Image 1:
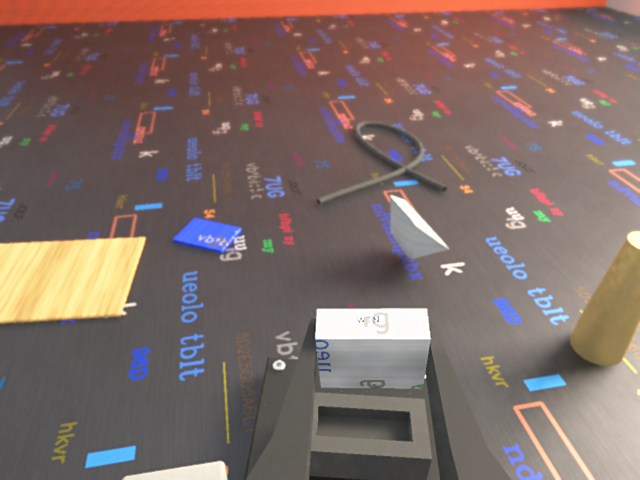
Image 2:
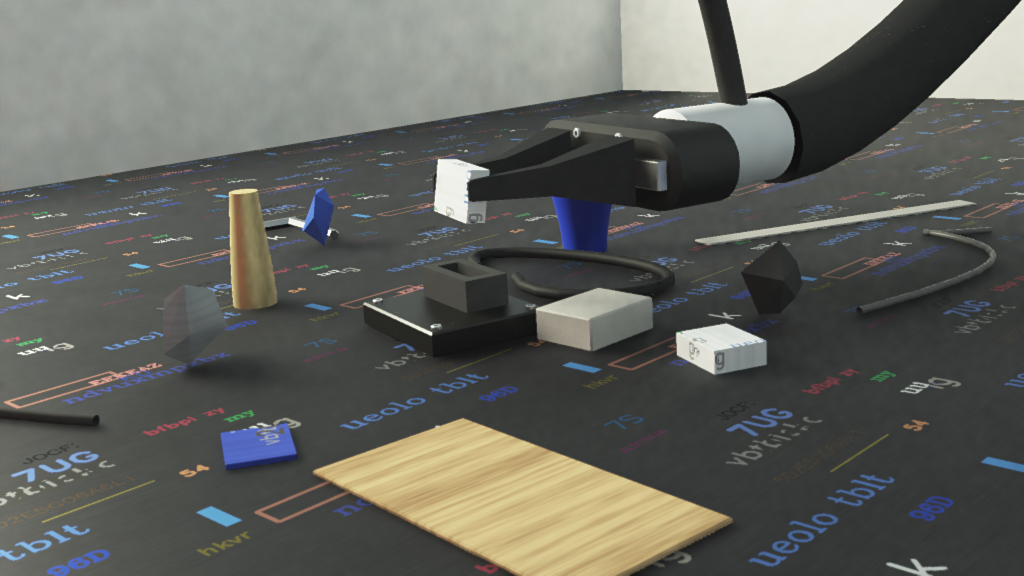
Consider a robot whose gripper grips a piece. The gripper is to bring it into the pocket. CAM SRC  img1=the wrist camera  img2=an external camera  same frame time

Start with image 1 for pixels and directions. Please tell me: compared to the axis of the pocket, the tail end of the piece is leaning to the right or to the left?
left
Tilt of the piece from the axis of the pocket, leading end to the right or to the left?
right
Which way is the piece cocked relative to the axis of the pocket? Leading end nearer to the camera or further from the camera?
further
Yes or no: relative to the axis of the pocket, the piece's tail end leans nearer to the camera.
yes
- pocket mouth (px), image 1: (364, 423)
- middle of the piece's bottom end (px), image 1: (371, 373)
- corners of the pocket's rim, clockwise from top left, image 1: (318, 405), (410, 411), (412, 441), (316, 435)
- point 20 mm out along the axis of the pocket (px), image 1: (368, 384)
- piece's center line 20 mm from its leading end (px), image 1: (371, 333)
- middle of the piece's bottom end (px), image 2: (459, 216)
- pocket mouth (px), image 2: (463, 269)
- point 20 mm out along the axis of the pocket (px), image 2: (460, 227)
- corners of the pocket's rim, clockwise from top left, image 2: (437, 265), (457, 262), (490, 273), (469, 277)
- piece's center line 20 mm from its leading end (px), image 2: (462, 174)
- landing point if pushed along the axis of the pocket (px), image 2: (462, 269)
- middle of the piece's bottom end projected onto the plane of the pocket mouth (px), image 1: (365, 422)
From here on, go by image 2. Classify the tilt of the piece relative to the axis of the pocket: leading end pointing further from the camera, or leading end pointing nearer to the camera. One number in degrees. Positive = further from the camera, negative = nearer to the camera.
0
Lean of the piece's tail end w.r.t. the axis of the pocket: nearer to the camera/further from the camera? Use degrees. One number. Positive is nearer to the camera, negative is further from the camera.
0
